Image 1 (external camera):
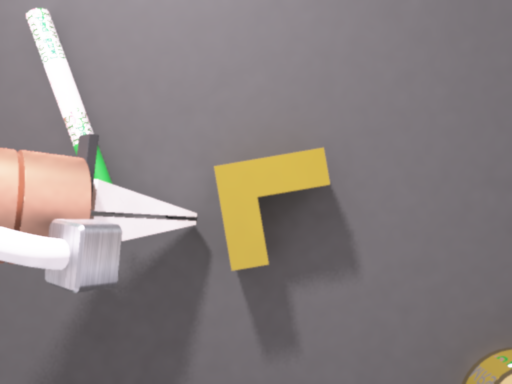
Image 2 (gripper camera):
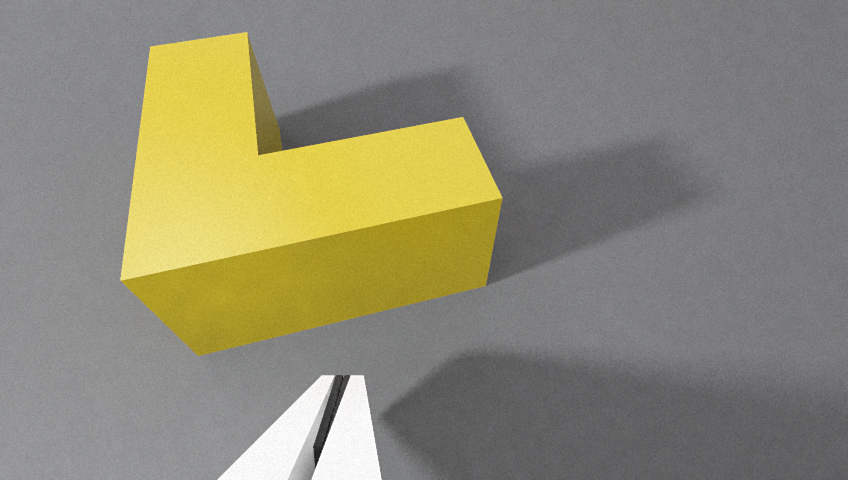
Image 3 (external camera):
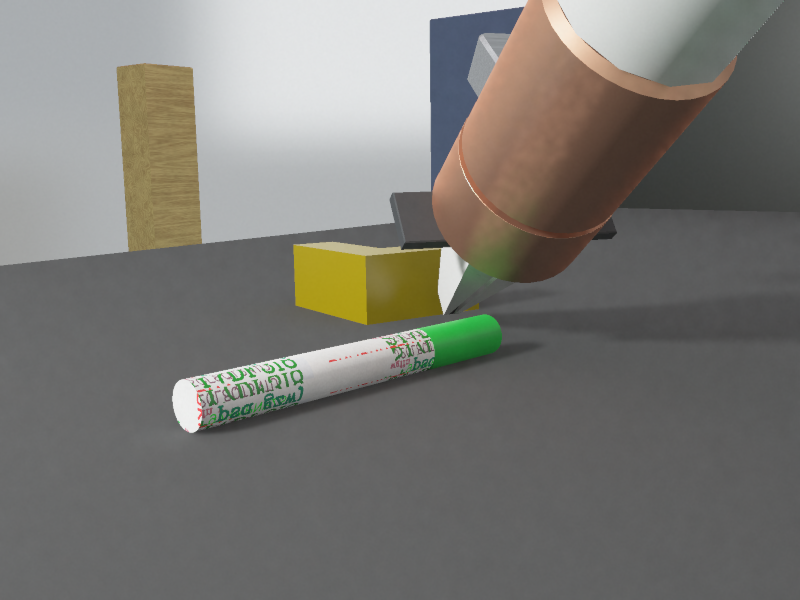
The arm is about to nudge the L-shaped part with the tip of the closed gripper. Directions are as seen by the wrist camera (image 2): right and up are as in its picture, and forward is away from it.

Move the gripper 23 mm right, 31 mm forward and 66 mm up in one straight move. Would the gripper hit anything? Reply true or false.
true

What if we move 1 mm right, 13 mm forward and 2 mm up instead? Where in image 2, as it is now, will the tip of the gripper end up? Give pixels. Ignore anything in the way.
(361, 370)

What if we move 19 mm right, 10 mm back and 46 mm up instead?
(442, 160)

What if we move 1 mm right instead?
(350, 400)

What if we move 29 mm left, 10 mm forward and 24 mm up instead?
(222, 272)
